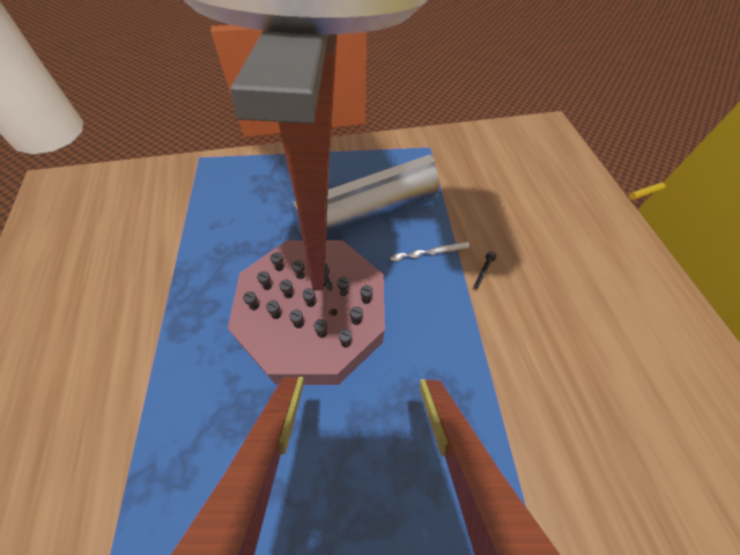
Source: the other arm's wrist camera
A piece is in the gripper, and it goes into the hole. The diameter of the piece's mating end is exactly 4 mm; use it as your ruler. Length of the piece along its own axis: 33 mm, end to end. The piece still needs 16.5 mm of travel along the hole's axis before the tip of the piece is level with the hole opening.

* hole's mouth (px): (333, 311)

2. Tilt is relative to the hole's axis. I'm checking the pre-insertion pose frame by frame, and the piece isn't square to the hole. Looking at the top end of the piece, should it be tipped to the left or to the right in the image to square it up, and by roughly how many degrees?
To the right, about 5°
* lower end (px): (330, 287)
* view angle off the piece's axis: 19°

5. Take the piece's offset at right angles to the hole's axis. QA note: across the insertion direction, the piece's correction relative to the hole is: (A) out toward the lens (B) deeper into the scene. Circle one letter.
A

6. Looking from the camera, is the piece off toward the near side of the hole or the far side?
Far side
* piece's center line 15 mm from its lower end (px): (326, 279)
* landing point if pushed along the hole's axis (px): (332, 301)
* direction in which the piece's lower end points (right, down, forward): [0.04, 0.32, 0.95]

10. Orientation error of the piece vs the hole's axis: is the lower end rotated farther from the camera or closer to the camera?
farther

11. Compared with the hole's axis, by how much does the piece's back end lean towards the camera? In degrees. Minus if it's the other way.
12
